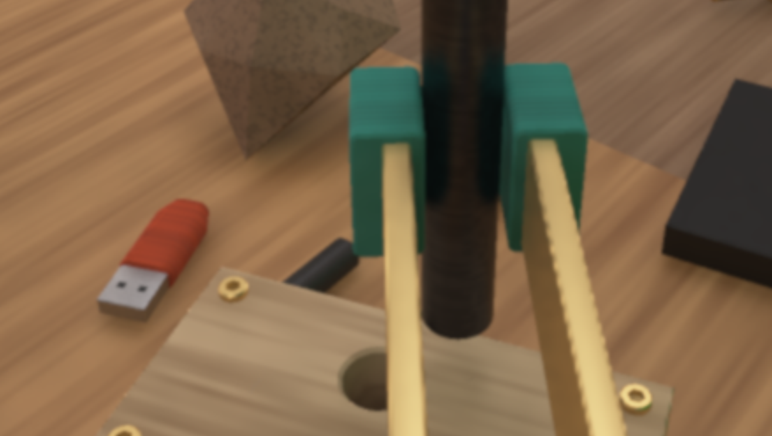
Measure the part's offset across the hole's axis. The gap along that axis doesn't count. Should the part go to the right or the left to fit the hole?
It should go to the left.
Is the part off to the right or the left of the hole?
It's off to the right.
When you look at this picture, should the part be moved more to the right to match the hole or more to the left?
left
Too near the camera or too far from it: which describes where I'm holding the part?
Too far from it.
